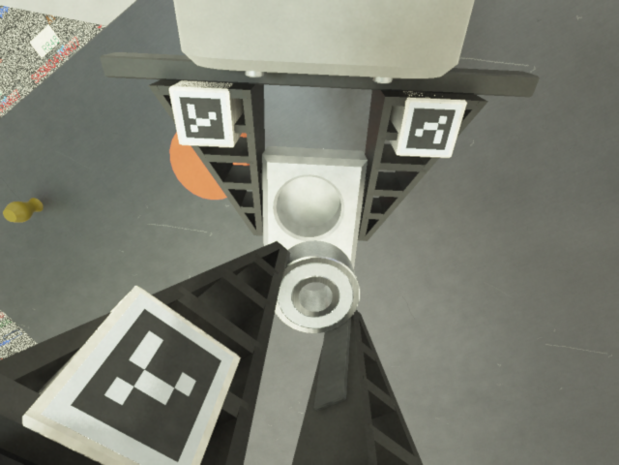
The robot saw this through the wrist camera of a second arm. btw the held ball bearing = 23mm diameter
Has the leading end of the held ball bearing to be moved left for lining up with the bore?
yes
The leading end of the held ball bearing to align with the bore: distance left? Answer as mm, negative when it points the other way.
+2.7
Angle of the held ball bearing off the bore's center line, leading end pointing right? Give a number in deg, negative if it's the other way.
-3
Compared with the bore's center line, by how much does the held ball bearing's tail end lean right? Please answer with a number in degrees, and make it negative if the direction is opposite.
+3
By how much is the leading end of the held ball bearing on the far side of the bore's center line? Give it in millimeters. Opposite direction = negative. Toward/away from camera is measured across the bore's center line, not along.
+8.0
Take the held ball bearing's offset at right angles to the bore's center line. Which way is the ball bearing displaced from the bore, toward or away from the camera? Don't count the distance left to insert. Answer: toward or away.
away
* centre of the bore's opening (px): (308, 209)
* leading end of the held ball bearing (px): (314, 277)
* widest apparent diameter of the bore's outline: 66 px
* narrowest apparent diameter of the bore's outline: 61 px
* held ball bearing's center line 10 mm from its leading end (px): (315, 296)
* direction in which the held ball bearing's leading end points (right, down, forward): [-0.03, -0.36, 0.93]
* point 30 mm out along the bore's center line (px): (305, 250)
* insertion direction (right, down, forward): [0.03, -0.44, 0.90]
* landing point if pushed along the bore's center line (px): (315, 230)
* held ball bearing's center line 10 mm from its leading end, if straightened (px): (313, 299)
